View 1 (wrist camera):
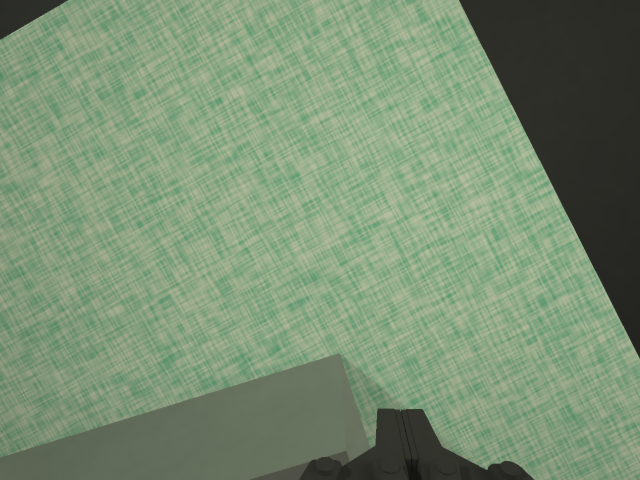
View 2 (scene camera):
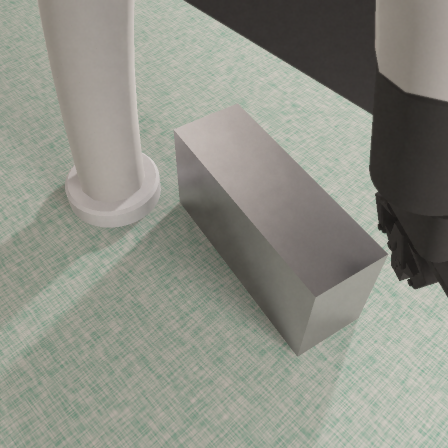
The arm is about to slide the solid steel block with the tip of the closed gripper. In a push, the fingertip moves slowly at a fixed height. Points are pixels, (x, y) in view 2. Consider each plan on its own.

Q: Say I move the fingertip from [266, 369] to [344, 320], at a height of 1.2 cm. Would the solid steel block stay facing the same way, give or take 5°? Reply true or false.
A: false

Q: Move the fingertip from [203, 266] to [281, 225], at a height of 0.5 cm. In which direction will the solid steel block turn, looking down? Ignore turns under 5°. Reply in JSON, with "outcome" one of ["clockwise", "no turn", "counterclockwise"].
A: {"outcome": "clockwise"}
